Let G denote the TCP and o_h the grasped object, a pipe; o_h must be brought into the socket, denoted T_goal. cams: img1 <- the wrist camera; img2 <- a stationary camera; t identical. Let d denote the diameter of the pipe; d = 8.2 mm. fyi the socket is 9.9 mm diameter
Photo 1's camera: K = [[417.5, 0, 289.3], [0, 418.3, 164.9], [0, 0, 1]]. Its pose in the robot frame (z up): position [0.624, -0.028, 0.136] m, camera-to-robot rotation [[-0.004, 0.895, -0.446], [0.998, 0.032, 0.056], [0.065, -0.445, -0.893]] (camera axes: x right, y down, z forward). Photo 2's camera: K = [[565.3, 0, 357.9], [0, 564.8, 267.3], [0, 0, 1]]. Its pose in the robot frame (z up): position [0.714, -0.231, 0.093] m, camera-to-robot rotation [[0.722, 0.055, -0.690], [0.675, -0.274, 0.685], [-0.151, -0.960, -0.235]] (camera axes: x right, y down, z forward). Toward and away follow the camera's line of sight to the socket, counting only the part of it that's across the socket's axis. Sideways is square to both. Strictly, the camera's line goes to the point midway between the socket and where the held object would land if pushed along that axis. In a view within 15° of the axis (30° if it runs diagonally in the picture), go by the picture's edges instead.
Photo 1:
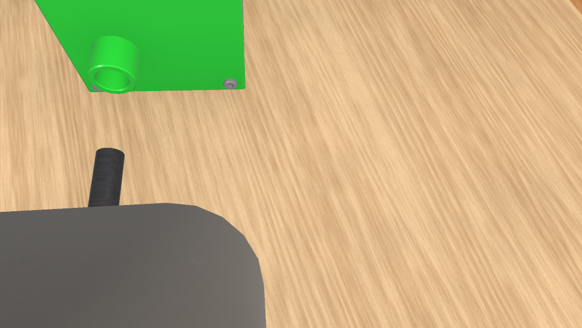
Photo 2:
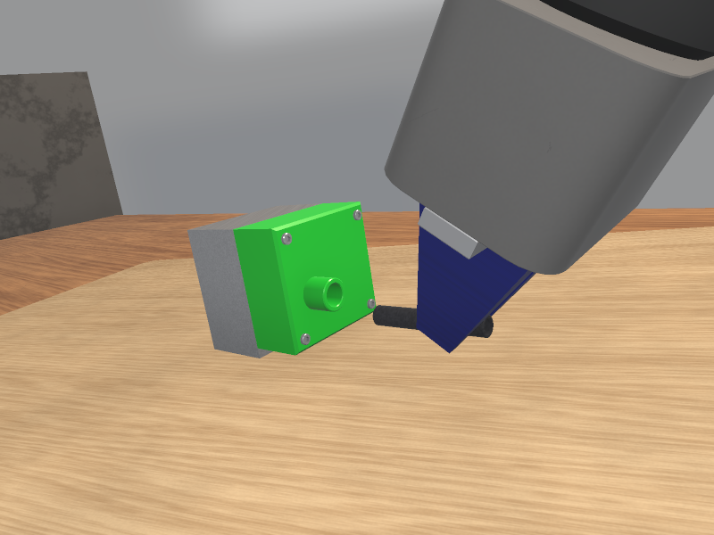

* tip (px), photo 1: (110, 154)
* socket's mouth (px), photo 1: (112, 80)
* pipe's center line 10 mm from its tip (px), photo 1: (106, 184)
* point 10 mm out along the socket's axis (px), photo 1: (108, 107)
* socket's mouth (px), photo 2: (335, 294)
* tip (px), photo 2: (378, 315)
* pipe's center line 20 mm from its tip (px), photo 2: (421, 319)
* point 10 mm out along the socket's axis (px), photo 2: (353, 296)
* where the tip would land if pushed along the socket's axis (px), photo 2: (337, 310)
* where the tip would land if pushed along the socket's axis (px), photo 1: (118, 94)
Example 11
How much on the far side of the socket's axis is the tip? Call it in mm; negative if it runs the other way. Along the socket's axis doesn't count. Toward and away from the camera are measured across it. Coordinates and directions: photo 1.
6.6
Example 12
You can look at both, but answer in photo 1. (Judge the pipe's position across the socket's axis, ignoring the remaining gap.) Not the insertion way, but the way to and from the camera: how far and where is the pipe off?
6.6 mm too far from the camera
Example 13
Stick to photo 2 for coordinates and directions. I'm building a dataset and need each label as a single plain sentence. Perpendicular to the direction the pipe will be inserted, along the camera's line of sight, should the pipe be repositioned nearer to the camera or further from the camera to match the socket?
It should be repositioned nearer to the camera.
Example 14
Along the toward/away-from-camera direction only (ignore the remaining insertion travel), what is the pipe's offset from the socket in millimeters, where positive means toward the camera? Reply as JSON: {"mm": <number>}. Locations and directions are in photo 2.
{"mm": -2.5}
